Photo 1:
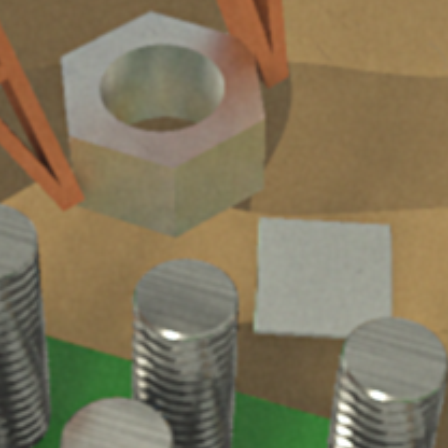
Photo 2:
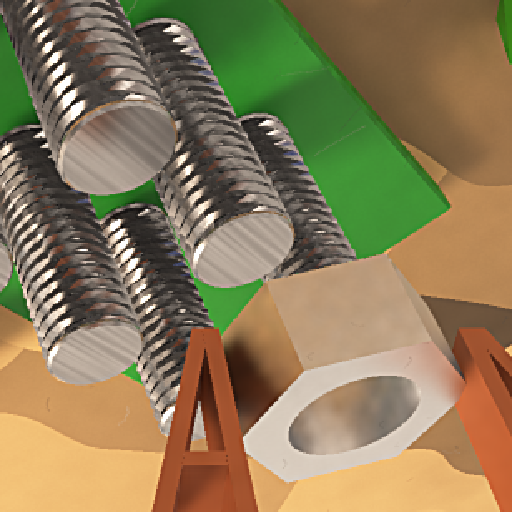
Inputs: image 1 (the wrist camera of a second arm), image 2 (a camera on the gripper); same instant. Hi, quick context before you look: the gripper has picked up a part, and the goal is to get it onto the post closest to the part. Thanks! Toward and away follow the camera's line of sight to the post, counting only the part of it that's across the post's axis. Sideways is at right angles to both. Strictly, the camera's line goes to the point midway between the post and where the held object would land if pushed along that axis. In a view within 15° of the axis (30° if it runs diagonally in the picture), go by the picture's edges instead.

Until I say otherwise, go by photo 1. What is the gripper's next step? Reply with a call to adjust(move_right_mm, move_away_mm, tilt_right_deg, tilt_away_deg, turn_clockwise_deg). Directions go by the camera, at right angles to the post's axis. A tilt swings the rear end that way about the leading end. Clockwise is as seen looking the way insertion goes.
adjust(4.3, -8.8, 2, 1, 0)
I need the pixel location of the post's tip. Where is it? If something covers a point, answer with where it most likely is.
(186, 296)
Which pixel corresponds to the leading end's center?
(164, 159)
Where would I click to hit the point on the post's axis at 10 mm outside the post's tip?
(187, 259)
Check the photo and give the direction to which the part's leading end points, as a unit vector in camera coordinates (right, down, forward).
[0.00, 0.59, 0.81]
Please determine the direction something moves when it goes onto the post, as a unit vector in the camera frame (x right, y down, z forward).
[-0.03, 0.60, 0.80]
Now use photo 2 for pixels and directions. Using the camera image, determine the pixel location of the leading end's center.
(315, 330)
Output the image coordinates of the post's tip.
(244, 253)
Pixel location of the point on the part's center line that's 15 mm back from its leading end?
(349, 406)
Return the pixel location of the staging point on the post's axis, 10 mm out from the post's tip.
(264, 295)
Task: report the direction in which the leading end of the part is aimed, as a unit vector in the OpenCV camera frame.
[-0.21, -0.79, 0.58]
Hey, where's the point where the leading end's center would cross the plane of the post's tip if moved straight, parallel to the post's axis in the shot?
(257, 214)
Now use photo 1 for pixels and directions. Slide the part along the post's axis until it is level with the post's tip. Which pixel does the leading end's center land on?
(163, 259)
